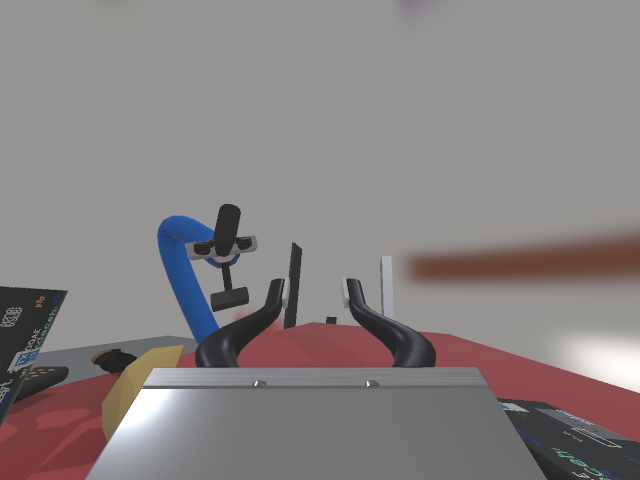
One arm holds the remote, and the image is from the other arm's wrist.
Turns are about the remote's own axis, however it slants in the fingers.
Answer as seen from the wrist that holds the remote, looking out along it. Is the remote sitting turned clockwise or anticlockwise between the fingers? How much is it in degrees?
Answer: Anticlockwise, 18 degrees
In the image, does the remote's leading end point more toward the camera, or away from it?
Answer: Toward
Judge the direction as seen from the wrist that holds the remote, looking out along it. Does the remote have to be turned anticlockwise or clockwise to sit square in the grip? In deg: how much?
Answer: Clockwise, 18 degrees
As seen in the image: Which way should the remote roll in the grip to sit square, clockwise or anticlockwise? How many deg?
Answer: Anticlockwise, 18 degrees
